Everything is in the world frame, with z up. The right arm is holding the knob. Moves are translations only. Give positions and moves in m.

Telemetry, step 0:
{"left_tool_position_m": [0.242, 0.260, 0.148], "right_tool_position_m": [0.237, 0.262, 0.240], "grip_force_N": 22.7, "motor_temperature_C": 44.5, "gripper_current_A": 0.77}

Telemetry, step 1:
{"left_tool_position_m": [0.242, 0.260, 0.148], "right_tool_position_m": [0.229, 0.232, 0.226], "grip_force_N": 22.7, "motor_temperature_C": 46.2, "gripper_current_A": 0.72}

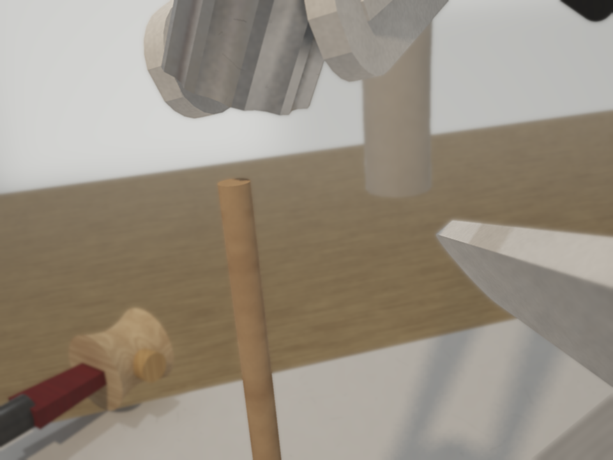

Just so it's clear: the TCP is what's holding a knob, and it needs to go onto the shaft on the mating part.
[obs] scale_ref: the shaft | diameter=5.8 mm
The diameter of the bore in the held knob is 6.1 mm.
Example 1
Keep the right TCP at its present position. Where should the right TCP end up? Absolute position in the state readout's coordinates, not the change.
[0.229, 0.232, 0.226]
